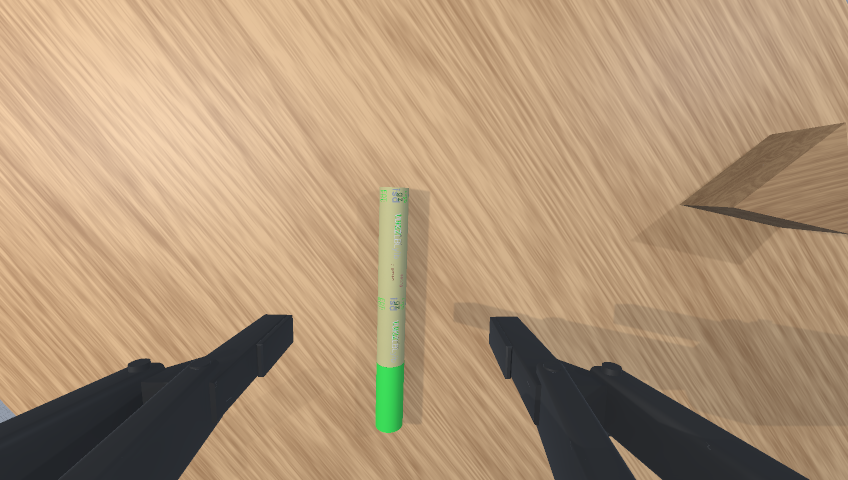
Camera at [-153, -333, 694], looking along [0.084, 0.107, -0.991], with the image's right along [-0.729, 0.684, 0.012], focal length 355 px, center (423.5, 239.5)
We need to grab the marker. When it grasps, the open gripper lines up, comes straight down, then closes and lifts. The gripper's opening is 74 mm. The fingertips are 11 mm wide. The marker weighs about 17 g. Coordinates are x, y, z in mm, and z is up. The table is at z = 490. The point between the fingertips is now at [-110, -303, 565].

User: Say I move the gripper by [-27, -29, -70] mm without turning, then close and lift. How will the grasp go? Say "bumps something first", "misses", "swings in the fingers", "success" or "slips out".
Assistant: success

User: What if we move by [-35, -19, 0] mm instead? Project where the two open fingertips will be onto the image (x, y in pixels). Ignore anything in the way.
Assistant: [322, 227] and [525, 229]

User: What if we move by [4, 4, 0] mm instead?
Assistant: [292, 342] and [487, 344]

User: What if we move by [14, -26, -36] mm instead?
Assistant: [260, 280] and [416, 281]

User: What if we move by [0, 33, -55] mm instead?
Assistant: [373, 331] and [510, 332]

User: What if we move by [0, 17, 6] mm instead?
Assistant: [321, 367] and [523, 368]

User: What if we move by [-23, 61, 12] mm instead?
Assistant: [449, 417] and [655, 418]
